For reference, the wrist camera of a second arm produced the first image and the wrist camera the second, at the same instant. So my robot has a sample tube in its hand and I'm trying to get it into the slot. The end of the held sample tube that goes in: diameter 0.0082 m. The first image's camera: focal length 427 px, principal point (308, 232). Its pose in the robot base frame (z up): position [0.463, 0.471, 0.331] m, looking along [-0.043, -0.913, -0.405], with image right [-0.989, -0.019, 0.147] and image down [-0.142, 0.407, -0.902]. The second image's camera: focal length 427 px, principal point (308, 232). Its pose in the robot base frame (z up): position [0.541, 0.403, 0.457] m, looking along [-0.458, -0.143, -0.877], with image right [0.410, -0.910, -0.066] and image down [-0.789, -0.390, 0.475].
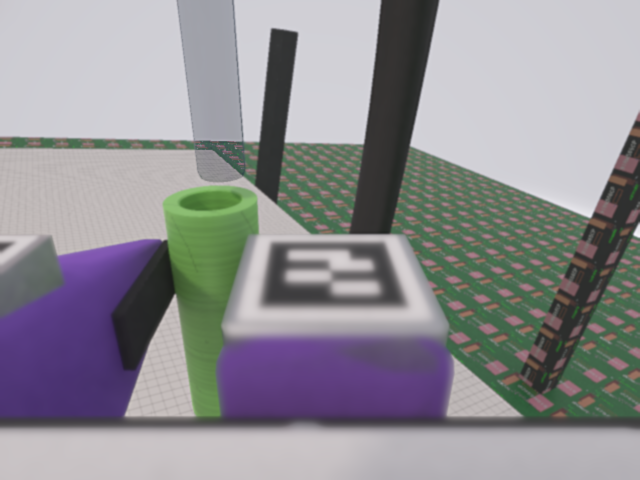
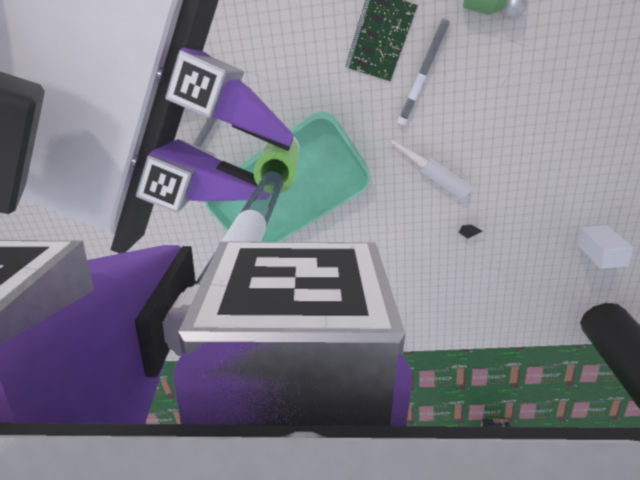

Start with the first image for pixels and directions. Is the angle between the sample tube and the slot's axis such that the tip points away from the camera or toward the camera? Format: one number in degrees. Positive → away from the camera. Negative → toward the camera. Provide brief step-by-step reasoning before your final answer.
If it were straight, the sample tube would be seen about 74° from end-on
It's seen about 72° from end-on
Its rear end leans 74 - 72 = 2° toward the camera, so its tip points away from the camera
Final answer: 2
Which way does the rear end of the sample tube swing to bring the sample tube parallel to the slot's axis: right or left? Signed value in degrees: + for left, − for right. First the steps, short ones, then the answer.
Tip at (222, 175)
20 mm back along its center line: (210, 50)
If it were straight, that would be at (211, 50)
The difference has a component of 1.4 px left
At about 6.64 px/mm, that's 1.4 / 6.64 = 0.2 mm
Its rear end leans asin(0.2 / 20) = 1° that way, so its tip points right
Final answer: -1
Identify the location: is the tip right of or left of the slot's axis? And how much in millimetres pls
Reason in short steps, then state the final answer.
Tip at (222, 175), slot at (210, 199)
Gap along the axis ≈ 4.3 mm
Pushed straight in, it lands at (224, 198)
Its miss has a component of 13.5 px right
Scale that way ≈ 5.76 px/mm
Offset = 13.5 / 5.76 = 2.3 mm
Final answer: Right, 2.3 mm
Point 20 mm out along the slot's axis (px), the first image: (199, 79)
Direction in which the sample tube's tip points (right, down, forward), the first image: [0.00, 0.90, 0.44]
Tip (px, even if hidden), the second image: (272, 181)
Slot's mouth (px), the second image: (274, 173)
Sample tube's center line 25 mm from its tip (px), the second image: (263, 199)
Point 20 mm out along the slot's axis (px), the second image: (270, 186)
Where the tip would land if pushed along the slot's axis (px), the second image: (273, 179)
